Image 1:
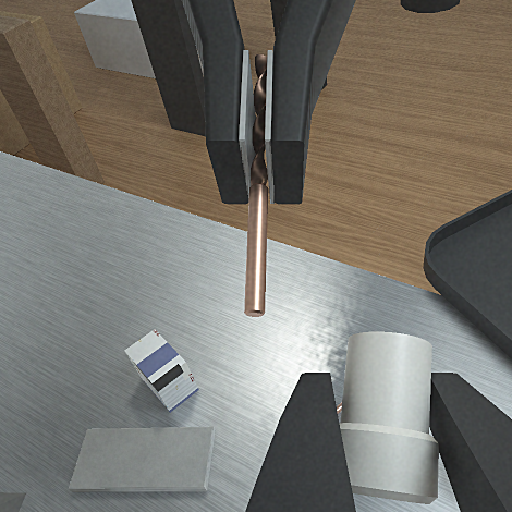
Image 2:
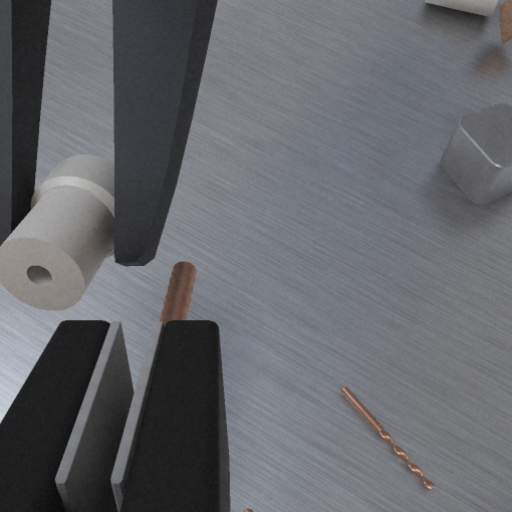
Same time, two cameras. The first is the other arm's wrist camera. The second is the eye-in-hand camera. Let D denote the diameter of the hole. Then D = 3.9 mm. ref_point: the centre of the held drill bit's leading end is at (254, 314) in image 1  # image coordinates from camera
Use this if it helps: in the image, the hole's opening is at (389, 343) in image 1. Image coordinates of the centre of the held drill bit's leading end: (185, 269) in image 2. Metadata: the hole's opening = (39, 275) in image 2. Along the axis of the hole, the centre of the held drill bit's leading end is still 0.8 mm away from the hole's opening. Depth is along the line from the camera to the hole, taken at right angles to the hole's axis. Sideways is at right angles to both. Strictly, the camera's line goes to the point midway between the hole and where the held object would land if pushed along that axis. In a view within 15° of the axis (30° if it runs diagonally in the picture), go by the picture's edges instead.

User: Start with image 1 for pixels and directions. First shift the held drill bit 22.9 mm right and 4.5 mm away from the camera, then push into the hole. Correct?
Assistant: No. Swing the held drill bit's back end 7.0° right, pivoting on its leading end. Then make that move, and push it straight in.
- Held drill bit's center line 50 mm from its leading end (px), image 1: (262, 70)
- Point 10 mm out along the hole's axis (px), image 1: (392, 288)
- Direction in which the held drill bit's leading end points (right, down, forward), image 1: [-0.01, 0.94, -0.33]
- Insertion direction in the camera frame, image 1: [-0.14, 0.93, -0.35]
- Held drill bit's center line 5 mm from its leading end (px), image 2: (179, 291)
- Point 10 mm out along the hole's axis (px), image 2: (7, 320)
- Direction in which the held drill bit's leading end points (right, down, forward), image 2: [0.00, -0.54, 0.84]
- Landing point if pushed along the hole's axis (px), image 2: (186, 266)
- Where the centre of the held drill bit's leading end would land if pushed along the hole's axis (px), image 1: (253, 319)
